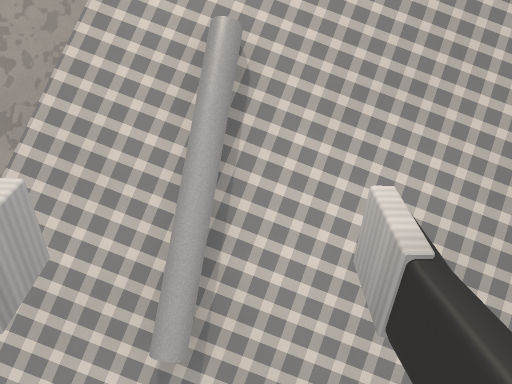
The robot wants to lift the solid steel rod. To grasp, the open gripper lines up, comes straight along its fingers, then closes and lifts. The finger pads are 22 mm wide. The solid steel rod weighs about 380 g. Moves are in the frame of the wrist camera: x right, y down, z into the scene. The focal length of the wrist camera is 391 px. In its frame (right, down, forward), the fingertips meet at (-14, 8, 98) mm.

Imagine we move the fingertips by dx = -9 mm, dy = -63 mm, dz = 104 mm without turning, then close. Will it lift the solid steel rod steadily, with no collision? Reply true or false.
false

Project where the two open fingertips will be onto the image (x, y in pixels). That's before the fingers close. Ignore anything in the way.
(133, 82) and (289, 86)

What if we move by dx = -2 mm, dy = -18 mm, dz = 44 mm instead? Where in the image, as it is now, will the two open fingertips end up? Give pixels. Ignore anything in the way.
(101, 162) and (322, 167)

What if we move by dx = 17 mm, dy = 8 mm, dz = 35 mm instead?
(148, 237) and (383, 240)
